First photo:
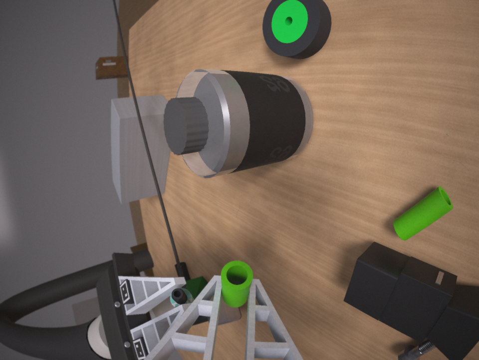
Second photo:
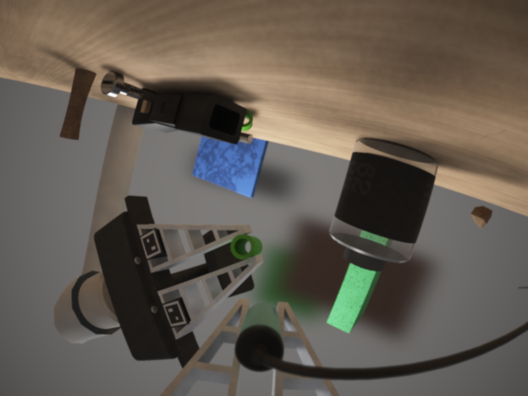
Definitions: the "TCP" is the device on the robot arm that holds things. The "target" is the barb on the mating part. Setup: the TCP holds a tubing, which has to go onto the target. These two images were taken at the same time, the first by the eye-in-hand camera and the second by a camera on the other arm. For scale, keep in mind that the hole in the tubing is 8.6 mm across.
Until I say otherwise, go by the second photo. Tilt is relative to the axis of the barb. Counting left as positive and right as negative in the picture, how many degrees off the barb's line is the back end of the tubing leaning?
-6°

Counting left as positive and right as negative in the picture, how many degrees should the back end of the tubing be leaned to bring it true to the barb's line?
6°

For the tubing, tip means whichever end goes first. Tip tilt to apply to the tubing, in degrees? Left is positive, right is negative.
-6°

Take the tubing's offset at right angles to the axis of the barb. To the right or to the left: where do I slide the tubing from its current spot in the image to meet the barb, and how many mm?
To the right, 11 mm

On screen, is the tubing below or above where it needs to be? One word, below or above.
above

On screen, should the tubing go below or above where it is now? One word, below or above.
below

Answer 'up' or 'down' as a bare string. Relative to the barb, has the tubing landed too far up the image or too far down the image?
up
